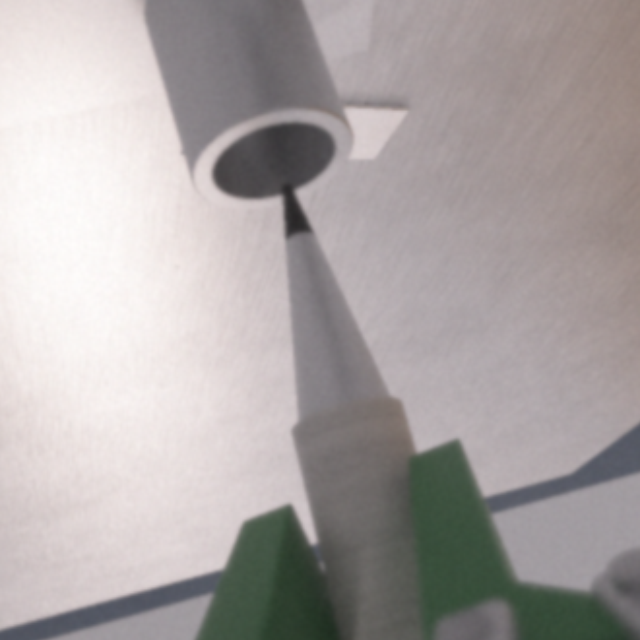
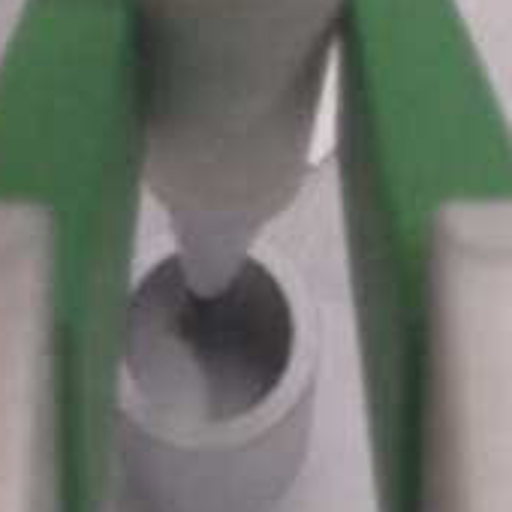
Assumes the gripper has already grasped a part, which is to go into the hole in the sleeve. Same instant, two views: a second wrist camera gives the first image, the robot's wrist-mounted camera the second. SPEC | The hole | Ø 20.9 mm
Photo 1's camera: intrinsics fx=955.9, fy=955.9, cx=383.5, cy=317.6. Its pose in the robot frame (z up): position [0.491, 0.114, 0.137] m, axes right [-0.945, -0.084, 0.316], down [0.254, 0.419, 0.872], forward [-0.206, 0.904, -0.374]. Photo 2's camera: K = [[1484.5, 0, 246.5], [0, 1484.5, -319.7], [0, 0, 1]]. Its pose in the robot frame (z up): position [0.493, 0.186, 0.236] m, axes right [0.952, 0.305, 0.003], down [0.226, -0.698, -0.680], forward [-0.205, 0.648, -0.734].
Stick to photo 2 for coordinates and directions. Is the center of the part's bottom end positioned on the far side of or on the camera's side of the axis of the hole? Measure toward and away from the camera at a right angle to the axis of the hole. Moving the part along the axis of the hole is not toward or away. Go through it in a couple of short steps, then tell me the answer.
Photo 2: leading end at (203, 309), hole at (208, 330)
Photo 1: leading end at (286, 186), hole at (274, 162)
Let g be the gap along the axis, d the offset away from photo 2's camera, and s the offset to the right in photo 2
s ≈ -0.4 mm
In photo 2 it looks 2.3 mm out along the axis: 0.33 g + 0.94 d = 2.3
In photo 1 it looks 4.2 mm out along the axis: 0.84 g + 0.53 d + 0.11 s = 4.2
Solving: g = 4.5 mm, d = 0.9 mm
Final answer: far side

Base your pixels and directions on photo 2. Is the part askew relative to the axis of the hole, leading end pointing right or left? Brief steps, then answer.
Leading end at (203, 309)
50 mm back along its center line: (230, 97)
If it were straight, that would be at (193, 112)
The difference has a component of 37.2 px right
At about 10.63 px/mm, that's 37.2 / 10.63 = 3.5 mm
Its rear end leans asin(3.5 / 50) = 4° that way, so its leading end points left
Final answer: left

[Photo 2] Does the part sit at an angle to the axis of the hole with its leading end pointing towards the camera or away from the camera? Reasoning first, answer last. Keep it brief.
If it were straight, the part would be seen about 20° from end-on
It's seen about 22° from end-on
Its rear end leans 22 - 20 = 2° away from the camera, so its leading end points towards the camera
Final answer: towards
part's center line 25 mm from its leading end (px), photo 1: (323, 327)
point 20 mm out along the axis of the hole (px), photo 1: (310, 268)
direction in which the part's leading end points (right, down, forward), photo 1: [-0.26, -0.90, 0.34]
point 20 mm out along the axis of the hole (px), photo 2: (205, 265)
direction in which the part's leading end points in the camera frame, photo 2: [-0.07, 0.70, 0.71]
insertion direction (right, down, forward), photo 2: [0.00, 0.68, 0.73]
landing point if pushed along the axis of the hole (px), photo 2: (204, 323)
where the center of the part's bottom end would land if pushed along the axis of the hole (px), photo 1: (279, 164)

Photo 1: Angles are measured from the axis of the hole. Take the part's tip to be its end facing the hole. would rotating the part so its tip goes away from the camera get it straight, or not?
yes

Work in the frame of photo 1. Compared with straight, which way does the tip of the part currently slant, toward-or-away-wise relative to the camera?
Toward the camera

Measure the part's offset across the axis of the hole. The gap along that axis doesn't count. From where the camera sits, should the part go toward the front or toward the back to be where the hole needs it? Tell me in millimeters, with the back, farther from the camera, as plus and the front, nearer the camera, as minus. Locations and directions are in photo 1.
-0.8 mm

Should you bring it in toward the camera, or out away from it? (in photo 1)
In toward the camera
